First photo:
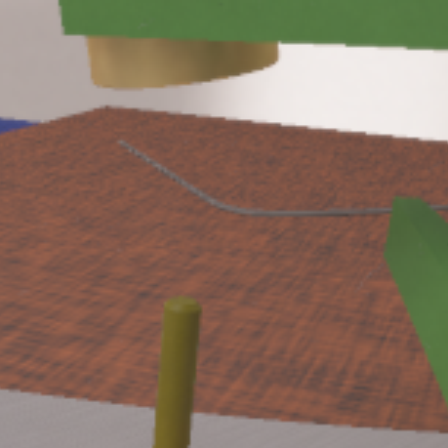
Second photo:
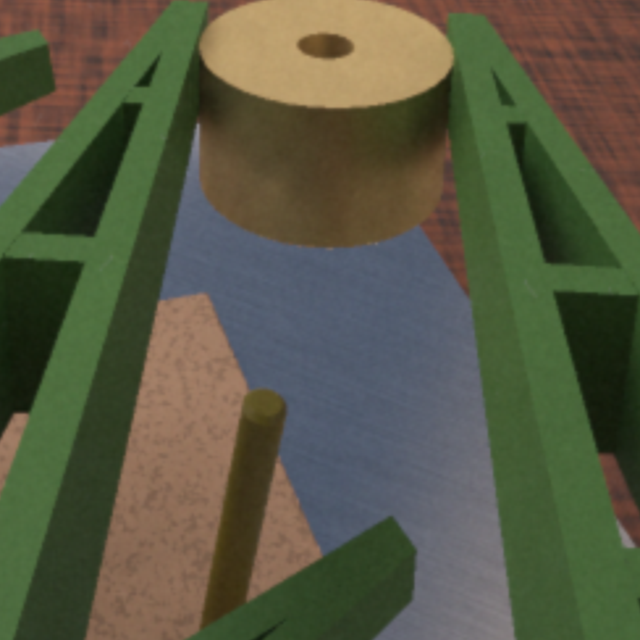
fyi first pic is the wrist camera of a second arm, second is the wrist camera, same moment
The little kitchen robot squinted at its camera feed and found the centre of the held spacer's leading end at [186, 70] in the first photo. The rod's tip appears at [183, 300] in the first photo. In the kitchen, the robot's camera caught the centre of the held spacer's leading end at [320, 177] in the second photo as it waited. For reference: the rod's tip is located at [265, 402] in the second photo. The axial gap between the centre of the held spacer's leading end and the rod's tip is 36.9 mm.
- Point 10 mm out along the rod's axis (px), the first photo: [187, 241]
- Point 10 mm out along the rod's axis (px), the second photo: [276, 349]
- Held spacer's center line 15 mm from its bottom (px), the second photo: [324, 67]
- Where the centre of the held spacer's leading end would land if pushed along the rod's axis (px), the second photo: [276, 386]
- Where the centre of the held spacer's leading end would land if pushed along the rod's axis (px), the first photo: [172, 295]
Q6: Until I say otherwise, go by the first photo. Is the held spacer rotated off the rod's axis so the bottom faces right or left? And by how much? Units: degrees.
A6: Right, 10°
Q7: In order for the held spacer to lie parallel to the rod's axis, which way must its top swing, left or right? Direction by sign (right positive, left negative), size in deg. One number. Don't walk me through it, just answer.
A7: 10
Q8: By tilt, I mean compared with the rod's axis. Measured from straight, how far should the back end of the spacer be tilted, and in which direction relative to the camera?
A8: 3°, away from the camera
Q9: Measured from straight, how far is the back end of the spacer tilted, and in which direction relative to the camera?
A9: 3°, toward the camera
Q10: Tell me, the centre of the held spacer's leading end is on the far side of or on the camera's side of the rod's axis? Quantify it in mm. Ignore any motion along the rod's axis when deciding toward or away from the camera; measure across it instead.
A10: Far side, 2.5 mm
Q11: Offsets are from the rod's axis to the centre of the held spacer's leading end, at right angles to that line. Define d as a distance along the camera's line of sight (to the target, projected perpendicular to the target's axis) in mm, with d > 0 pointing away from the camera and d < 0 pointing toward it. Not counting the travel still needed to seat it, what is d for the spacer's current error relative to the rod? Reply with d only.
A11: 2.5
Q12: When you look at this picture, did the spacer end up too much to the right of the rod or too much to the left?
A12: left
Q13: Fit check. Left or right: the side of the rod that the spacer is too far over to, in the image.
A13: Left
